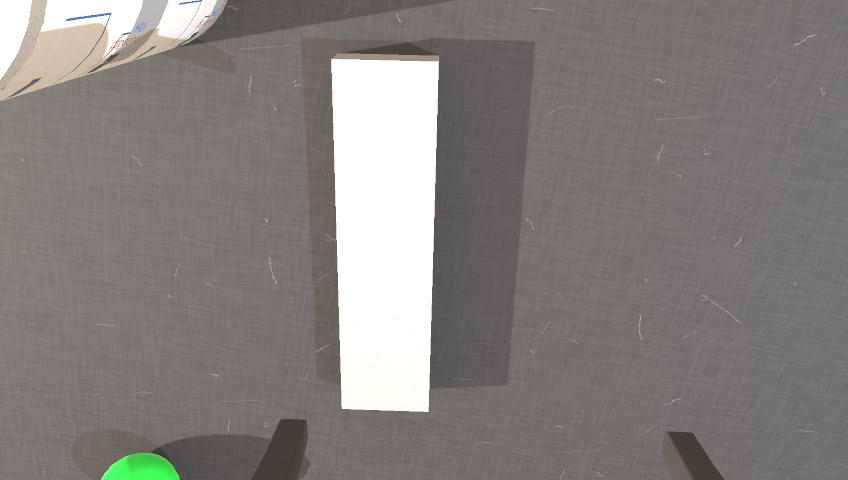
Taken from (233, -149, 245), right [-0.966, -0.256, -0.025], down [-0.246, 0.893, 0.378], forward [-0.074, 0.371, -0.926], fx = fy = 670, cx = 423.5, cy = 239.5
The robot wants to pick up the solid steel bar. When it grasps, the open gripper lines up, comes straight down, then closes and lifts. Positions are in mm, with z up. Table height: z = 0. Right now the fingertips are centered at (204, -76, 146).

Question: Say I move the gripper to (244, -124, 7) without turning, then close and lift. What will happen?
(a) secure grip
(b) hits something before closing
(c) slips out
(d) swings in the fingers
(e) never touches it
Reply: e
